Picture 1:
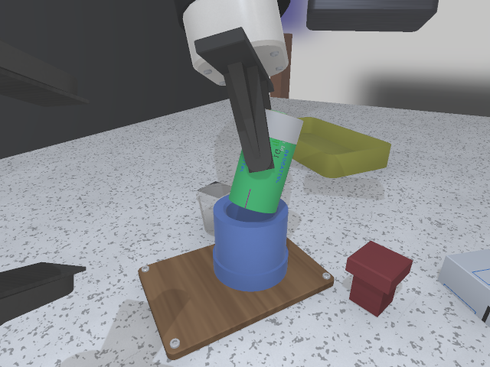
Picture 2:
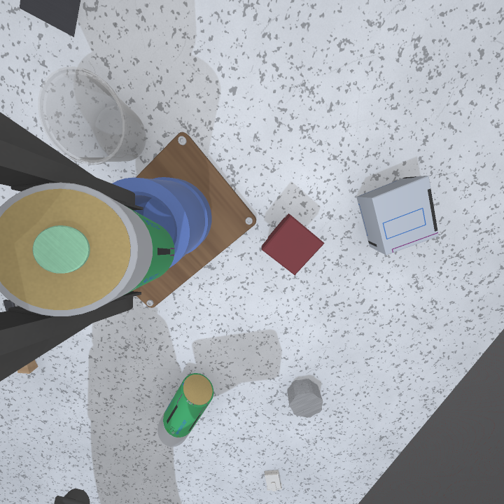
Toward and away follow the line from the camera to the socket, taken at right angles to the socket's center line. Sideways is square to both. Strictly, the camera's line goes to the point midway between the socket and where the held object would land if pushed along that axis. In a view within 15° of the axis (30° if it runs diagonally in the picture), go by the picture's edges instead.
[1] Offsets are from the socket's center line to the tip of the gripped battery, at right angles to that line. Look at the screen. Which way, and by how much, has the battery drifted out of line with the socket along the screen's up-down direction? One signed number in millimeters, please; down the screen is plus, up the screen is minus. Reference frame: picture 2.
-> +11 mm
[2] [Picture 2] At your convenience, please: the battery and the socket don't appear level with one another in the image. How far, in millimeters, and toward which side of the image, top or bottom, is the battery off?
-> Toward the bottom, 11 mm
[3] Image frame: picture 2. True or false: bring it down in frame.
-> False
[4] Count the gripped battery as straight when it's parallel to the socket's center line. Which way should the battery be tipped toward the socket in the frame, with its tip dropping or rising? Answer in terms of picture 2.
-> rising
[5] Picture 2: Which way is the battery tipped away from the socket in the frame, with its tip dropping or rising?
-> dropping
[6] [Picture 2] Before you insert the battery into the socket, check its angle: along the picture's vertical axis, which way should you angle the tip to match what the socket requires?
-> Up
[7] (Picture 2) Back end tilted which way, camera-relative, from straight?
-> Toward the camera.
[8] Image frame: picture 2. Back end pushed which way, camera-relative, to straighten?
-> Away from the camera.
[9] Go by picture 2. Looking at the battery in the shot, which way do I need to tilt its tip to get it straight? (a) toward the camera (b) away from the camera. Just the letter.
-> a
